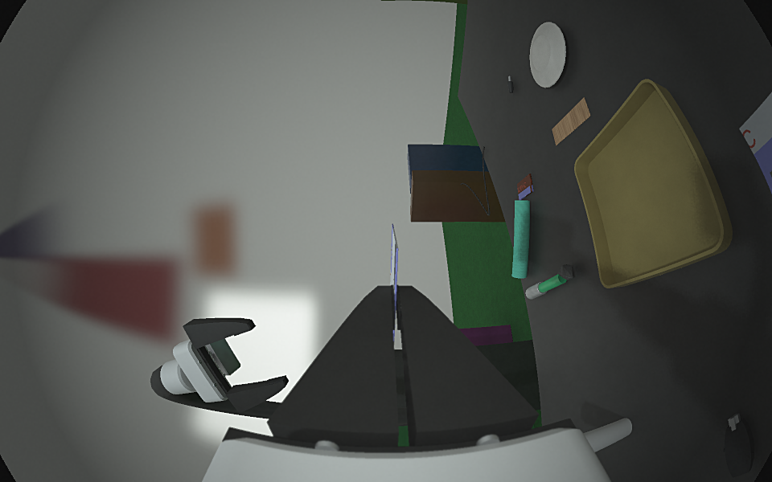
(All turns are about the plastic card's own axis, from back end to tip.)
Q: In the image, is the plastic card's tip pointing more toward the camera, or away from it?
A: away
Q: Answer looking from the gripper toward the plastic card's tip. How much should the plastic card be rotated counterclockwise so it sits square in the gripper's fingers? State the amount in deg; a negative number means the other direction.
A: 1
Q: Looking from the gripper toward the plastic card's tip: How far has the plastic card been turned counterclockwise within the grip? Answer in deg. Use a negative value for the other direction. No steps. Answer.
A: -1
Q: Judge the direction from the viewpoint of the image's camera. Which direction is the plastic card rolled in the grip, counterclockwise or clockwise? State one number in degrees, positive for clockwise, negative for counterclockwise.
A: 1
